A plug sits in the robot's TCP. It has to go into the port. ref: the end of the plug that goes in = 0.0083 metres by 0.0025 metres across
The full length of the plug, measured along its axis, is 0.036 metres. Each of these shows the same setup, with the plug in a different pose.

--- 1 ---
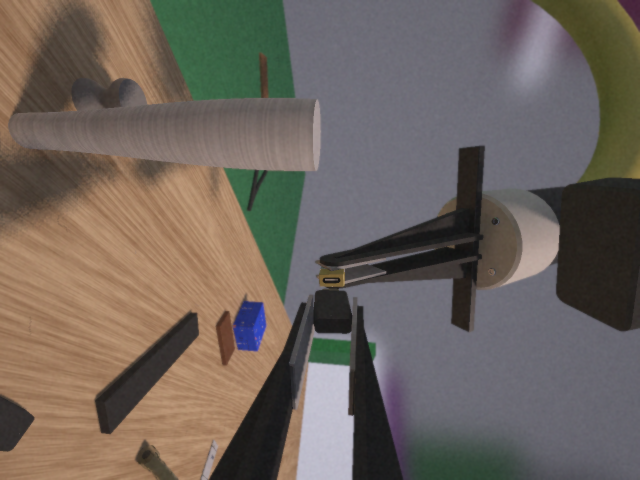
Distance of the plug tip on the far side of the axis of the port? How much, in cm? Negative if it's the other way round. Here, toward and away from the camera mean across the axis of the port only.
0.2
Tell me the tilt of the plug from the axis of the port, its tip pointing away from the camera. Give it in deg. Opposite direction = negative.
2.6
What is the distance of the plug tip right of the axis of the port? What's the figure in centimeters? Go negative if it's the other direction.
0.0
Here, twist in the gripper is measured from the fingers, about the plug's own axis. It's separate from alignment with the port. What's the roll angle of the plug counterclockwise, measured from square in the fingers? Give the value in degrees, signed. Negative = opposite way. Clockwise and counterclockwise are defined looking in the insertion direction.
0.2
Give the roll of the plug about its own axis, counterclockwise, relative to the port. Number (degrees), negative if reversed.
-3.3
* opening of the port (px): [331, 280]
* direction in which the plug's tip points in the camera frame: [0.01, -0.18, 0.98]

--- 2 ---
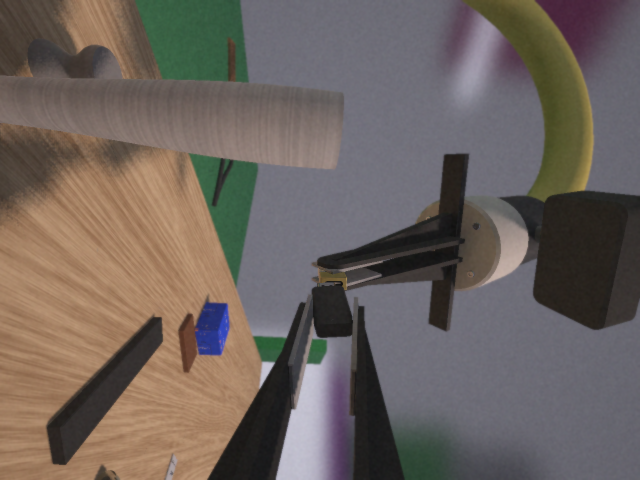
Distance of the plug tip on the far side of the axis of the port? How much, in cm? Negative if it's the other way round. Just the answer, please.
-0.1
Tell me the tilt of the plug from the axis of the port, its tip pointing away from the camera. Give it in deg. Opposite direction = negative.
-5.3
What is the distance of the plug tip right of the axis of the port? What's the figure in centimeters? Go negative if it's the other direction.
-0.3
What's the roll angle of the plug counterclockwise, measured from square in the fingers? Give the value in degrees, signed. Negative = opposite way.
0.5
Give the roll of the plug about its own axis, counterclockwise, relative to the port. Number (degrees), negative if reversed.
1.5
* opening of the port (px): [333, 284]
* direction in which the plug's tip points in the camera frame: [-0.06, -0.31, 0.95]

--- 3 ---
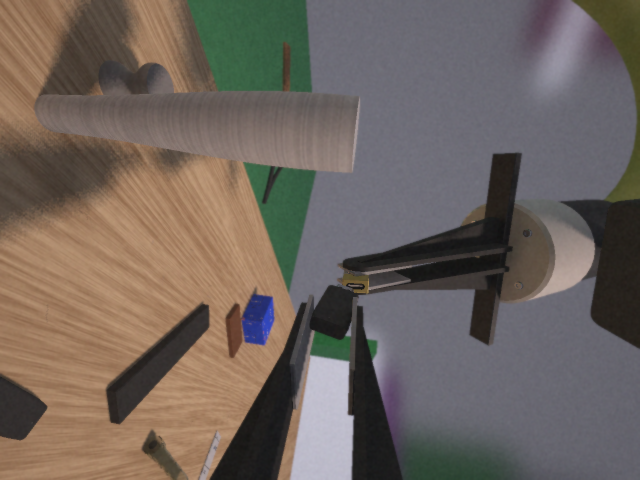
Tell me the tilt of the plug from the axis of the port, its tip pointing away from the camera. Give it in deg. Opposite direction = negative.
-2.0
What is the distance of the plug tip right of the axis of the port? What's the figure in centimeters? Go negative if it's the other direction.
-0.5
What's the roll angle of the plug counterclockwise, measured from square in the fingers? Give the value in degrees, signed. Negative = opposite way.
-13.8
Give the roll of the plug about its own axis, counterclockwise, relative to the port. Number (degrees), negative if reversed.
-13.9
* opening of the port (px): [355, 286]
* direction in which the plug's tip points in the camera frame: [0.26, -0.24, 0.94]

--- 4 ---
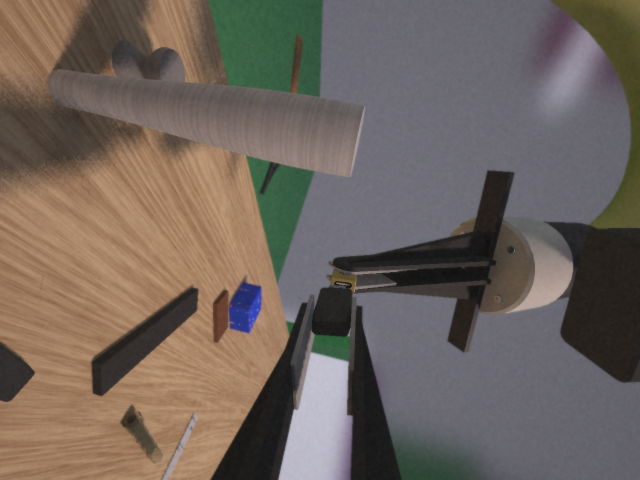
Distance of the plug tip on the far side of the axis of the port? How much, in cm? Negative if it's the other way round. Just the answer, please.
-0.2
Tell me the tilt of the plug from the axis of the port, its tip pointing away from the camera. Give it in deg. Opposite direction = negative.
-1.4
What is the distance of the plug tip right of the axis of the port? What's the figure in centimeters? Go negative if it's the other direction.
-0.2
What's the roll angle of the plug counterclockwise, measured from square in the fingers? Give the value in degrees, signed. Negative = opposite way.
0.0
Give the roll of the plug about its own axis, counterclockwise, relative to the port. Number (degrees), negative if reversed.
5.8
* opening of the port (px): [343, 284]
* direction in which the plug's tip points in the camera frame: [0.13, -0.25, 0.96]
